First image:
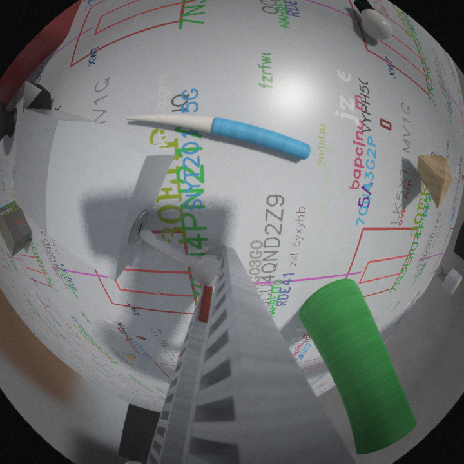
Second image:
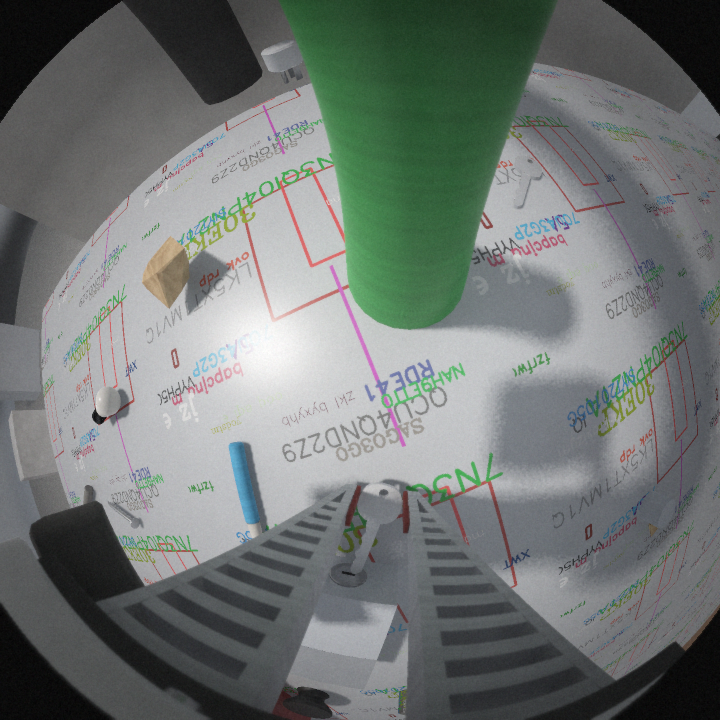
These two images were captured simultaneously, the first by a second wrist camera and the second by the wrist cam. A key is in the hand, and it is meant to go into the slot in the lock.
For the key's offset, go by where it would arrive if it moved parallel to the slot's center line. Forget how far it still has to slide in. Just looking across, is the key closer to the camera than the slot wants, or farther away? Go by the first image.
farther away

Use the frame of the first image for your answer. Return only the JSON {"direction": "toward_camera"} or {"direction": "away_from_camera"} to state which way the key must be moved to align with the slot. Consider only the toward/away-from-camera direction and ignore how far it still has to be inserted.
{"direction": "toward_camera"}

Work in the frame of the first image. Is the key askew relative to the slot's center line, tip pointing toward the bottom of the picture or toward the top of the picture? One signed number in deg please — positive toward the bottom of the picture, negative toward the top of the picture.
-4

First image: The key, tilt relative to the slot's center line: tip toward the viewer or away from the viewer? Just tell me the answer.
toward

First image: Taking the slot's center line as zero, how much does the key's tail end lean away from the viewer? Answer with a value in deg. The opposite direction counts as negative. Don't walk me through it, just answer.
8
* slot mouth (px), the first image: x=140, y=227
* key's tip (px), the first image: x=141, y=231
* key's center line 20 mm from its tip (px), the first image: x=175, y=252
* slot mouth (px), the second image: x=348, y=573
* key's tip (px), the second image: x=353, y=572
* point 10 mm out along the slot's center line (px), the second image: x=351, y=558
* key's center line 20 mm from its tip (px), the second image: x=366, y=541
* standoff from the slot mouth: 0.3 mm
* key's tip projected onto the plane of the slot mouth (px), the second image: x=353, y=573
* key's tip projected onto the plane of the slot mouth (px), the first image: x=140, y=230

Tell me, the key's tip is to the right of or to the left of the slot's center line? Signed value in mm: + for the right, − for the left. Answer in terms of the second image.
2.3

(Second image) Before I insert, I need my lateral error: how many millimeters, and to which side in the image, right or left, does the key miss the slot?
2.3 mm, right

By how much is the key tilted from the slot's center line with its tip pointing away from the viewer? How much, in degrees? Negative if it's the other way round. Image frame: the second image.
-4
